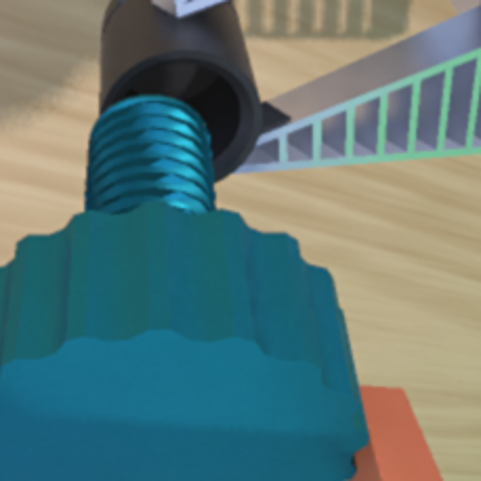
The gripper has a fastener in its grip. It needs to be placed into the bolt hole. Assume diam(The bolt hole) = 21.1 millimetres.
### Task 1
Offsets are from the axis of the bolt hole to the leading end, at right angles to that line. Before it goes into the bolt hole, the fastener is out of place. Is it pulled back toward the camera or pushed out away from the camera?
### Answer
Pulled back

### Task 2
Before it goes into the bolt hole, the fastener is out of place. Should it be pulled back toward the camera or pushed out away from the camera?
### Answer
Pushed out

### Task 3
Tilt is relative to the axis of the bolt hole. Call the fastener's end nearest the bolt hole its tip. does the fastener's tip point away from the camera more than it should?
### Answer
no

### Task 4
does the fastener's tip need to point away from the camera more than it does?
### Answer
yes

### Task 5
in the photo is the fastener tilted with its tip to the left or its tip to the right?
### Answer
right
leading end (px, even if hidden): (148, 142)
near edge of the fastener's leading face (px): (142, 96)
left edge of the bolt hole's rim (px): (118, 132)
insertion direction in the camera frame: [0.06, -0.66, 0.75]
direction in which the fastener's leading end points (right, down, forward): [0.06, -0.76, 0.65]
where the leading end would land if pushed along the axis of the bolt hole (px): (146, 112)
